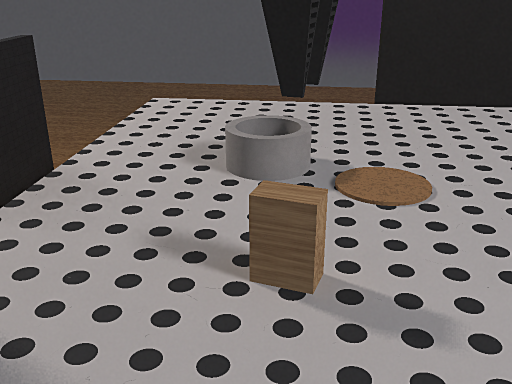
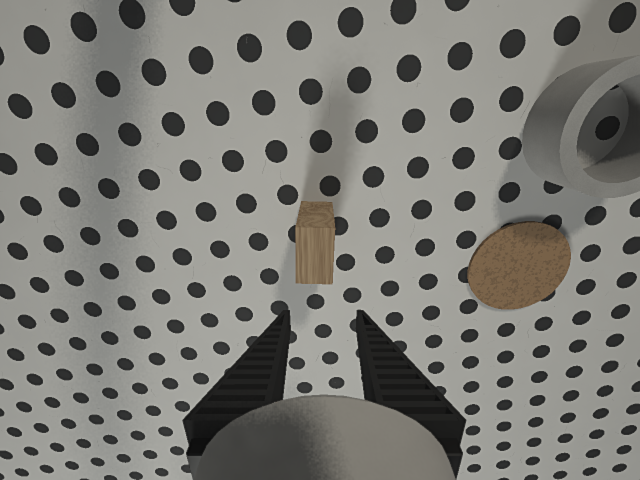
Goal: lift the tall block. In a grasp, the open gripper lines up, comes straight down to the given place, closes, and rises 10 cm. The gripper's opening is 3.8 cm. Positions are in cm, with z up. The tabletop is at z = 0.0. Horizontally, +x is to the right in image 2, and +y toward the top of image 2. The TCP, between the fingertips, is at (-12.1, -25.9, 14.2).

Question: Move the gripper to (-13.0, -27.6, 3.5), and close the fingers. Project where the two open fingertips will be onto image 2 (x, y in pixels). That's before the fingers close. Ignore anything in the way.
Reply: (292, 261) and (334, 261)

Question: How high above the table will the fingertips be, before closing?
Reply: 3.5 cm

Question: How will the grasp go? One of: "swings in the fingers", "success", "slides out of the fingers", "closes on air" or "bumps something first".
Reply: success
